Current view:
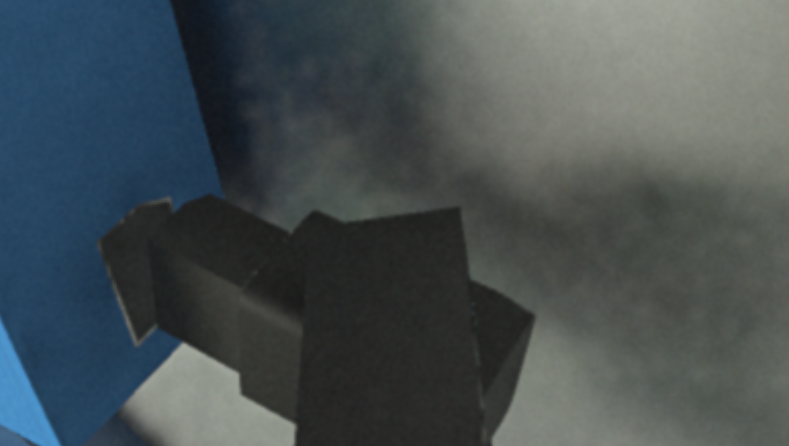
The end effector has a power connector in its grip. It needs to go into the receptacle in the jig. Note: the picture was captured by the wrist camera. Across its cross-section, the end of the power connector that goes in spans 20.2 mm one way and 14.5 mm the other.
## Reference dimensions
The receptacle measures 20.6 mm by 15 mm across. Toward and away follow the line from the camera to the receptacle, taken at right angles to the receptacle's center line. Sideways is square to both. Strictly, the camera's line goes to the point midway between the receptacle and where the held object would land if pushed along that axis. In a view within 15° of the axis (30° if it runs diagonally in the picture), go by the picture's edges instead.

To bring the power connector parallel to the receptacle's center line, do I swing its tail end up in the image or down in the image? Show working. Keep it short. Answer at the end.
Tip at (181, 254)
50 mm back along its center line: (486, 405)
If it were straight, that would be at (489, 345)
The difference has a component of 59.4 px down in the image
At about 7.72 px/mm, that's 59.4 / 7.72 = 7.7 mm
Its tail end leans asin(7.7 / 50) = 9° that way, so its tip points up in the image
Final answer: Up

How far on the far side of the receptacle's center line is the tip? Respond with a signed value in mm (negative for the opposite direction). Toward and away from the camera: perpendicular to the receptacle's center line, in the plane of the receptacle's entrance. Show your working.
Tip at (181, 254), receptacle at (150, 265)
Gap along the axis ≈ 7.7 mm
Pushed straight in, it lands at (143, 241)
Its miss has a component of 14.2 px closer to the camera
Scale that way ≈ 4.13 px/mm
Offset = 14.2 / 4.13 = 3.4 mm
Final answer: -3.4

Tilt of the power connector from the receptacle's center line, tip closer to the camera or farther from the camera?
Closer
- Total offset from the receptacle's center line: 4.6 mm
